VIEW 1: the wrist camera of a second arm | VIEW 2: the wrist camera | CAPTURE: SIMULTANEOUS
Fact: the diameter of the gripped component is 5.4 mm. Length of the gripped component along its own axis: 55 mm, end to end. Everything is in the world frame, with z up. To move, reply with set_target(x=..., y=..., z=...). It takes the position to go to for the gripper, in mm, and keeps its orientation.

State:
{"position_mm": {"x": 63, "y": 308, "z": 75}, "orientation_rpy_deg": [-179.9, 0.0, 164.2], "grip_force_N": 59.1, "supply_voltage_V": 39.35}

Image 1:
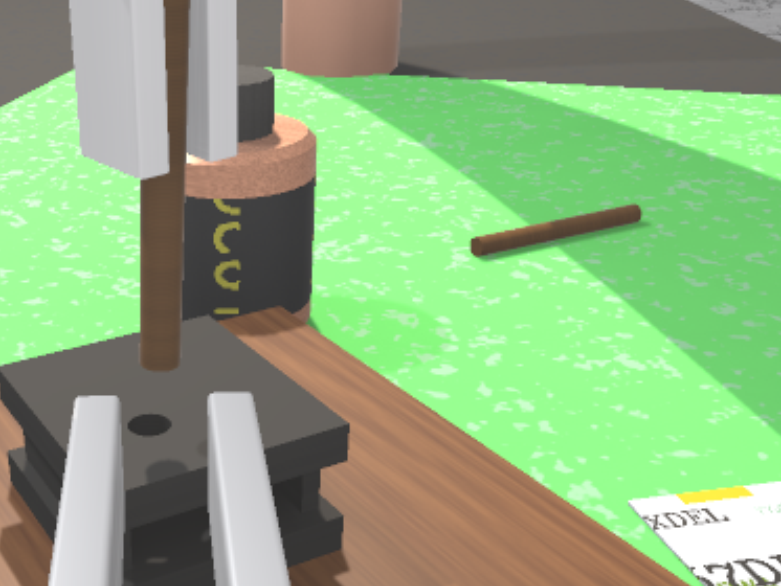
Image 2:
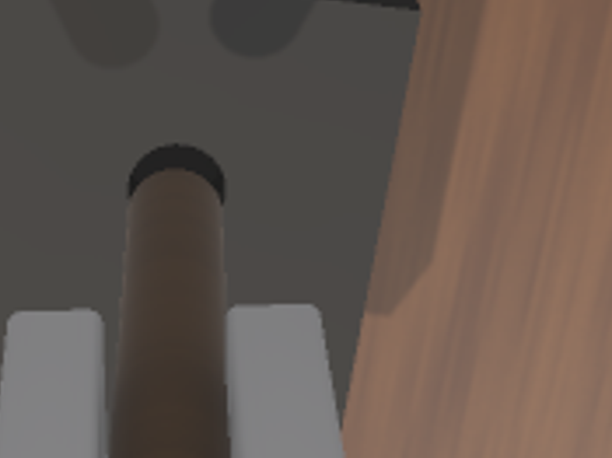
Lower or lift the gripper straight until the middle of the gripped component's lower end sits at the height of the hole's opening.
set_target(x=63, y=308, z=64)
